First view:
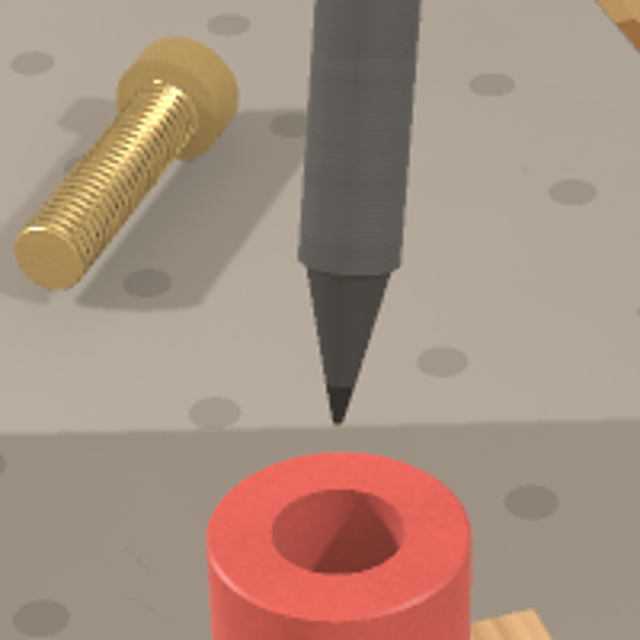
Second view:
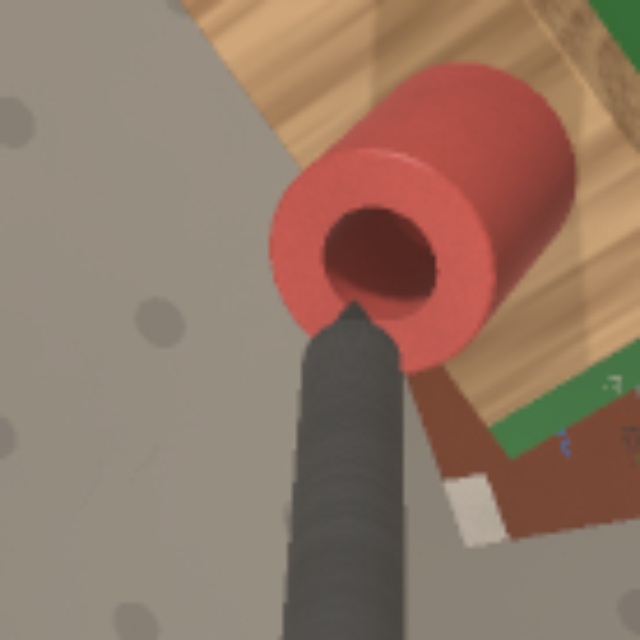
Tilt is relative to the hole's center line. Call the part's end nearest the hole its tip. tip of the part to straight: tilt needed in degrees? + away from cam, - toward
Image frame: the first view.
+18.9°
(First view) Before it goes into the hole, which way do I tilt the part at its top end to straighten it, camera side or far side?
Camera side
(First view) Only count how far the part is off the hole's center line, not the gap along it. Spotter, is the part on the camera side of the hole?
No
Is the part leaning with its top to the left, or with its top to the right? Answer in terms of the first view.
Top to the right
